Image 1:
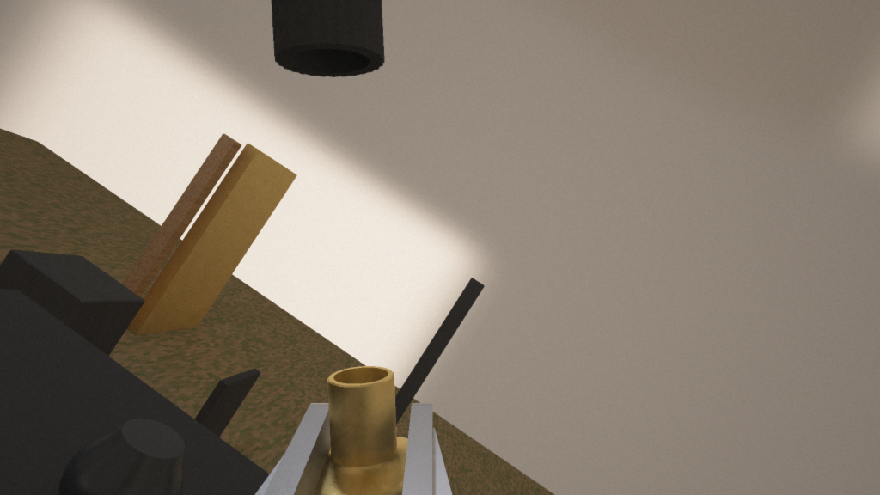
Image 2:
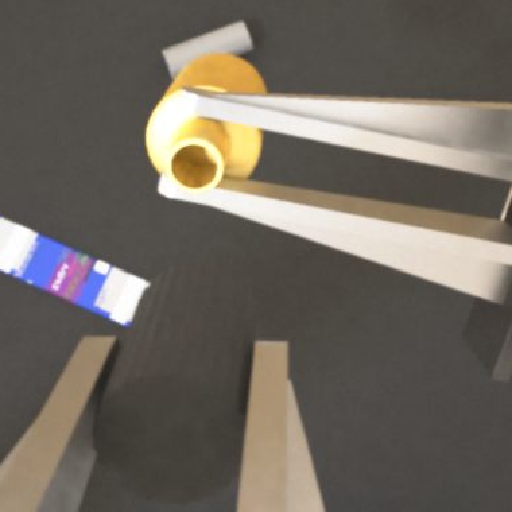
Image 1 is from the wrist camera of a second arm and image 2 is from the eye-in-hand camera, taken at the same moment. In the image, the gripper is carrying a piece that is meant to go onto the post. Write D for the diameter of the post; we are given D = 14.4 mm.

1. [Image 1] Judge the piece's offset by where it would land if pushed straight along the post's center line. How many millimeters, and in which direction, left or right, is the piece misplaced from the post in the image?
3.3 mm, left
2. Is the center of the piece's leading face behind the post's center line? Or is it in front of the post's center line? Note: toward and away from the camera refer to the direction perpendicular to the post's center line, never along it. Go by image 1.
in front
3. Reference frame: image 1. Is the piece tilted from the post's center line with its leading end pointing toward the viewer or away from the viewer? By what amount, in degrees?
away, 0.3°
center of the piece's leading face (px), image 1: [330, 61]
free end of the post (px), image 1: [361, 375]
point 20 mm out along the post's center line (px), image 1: [357, 283]
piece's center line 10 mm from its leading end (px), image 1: [328, 8]
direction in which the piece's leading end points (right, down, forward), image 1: [0.04, 1.00, 0.06]
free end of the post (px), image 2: [194, 166]
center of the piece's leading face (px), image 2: [198, 318]
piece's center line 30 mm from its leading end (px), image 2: [170, 439]
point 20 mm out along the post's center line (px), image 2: [182, 197]
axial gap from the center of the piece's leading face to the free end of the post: 64.2 mm
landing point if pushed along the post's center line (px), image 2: [230, 182]
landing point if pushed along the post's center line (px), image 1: [345, 389]
